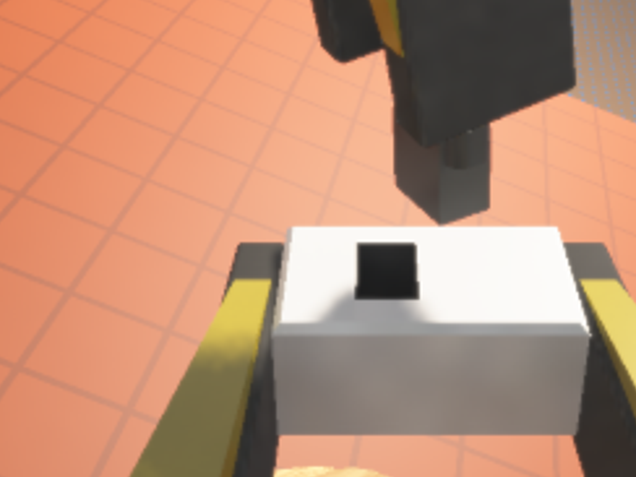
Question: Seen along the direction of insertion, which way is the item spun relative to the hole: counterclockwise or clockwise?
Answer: It's spun counterclockwise.
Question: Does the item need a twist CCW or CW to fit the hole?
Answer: It needs a 28° twist CW.
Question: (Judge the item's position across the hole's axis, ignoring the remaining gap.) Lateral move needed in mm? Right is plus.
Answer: -6 mm
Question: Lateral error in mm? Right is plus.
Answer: 6 mm
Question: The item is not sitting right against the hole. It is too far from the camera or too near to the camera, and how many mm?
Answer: Too far from the camera, by 4 mm.
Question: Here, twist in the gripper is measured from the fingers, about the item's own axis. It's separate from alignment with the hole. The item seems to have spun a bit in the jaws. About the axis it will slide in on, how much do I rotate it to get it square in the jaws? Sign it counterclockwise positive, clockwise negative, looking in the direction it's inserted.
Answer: -4°
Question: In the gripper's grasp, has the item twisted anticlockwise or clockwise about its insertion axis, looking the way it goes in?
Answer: Anticlockwise
